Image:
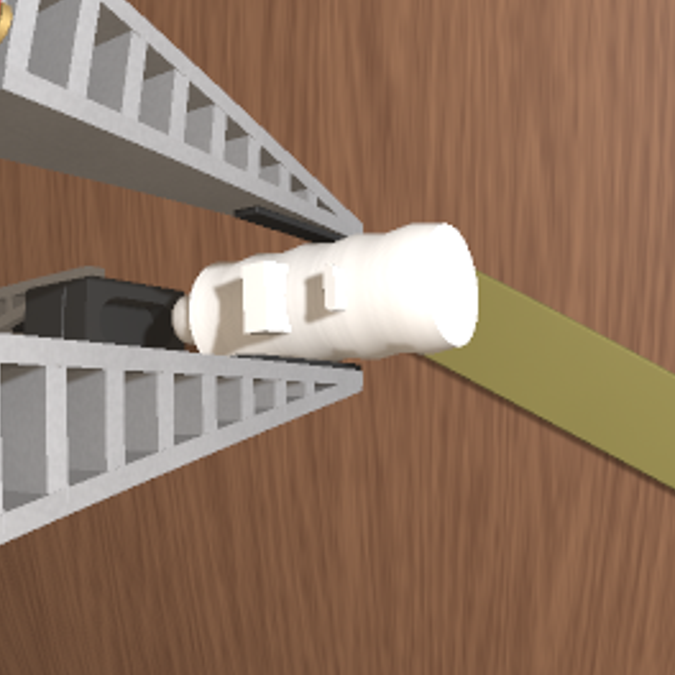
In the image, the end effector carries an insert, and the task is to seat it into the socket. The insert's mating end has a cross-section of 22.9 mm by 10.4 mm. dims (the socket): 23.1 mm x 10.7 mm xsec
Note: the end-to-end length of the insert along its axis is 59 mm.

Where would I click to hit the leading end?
[206, 321]
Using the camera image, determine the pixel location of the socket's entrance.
[138, 324]
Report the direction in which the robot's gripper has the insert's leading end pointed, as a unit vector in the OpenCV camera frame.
[-0.92, 0.05, 0.39]
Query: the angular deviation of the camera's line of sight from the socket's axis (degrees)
43°
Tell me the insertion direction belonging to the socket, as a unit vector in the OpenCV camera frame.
[-0.92, 0.00, 0.39]
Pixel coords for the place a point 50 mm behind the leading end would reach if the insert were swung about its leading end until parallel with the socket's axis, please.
[409, 303]
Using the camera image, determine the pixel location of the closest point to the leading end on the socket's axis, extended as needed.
[183, 318]
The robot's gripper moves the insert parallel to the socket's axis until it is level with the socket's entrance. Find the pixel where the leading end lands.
[161, 326]
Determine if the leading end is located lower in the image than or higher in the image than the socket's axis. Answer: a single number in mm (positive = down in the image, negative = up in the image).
1.2
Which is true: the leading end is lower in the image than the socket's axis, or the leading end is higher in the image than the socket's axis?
lower
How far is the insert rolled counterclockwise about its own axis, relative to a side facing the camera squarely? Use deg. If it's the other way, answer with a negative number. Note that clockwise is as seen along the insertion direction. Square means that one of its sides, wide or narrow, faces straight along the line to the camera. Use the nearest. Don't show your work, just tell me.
-9
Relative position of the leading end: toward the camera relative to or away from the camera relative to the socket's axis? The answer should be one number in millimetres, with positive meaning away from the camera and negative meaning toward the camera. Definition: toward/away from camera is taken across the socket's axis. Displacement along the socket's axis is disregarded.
7.4
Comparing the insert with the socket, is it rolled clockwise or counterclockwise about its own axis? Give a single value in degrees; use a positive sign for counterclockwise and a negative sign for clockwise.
2
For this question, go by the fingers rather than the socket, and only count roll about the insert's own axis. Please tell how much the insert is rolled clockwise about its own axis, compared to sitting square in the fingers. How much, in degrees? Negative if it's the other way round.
-2
